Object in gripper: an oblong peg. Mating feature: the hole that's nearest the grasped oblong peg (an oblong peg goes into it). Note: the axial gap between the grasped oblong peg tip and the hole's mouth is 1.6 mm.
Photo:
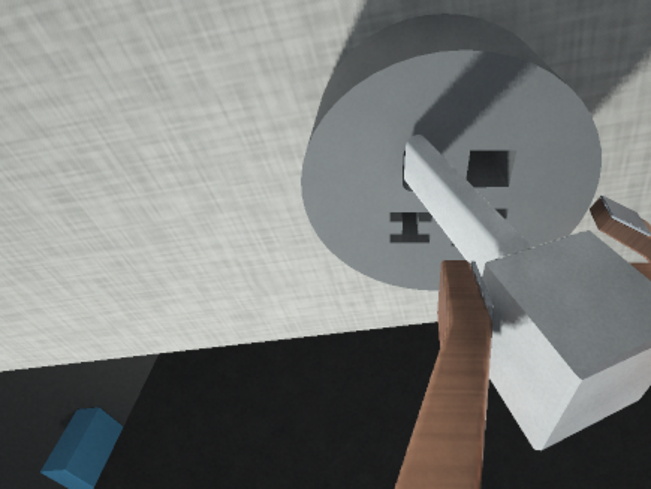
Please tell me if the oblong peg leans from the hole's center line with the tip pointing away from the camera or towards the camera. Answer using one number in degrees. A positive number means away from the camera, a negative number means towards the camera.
-4
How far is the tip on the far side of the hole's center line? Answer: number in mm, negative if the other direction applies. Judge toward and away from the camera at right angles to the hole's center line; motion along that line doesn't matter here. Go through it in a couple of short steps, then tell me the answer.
Tip at (413, 158), hole at (413, 169)
Gap along the axis ≈ 1.6 mm
Pushed straight in, it lands at (413, 156)
Its miss has a component of 12.8 px towards the camera
Scale that way ≈ 1.84 px/mm
Offset = 12.8 / 1.84 = 7.0 mm
Answer: -7.0
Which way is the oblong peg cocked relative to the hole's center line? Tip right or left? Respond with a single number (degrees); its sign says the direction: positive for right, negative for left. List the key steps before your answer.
Tip at (413, 158)
50 mm back along its center line: (476, 231)
If it were straight, that would be at (423, 238)
The difference has a component of 54.2 px right
At about 2.95 px/mm, that's 54.2 / 2.95 = 18.4 mm
Its tail end leans asin(18.4 / 50) = 22° that way, so its tip points left
Answer: -22
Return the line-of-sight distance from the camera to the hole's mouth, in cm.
18.1 cm
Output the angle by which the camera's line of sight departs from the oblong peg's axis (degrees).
42
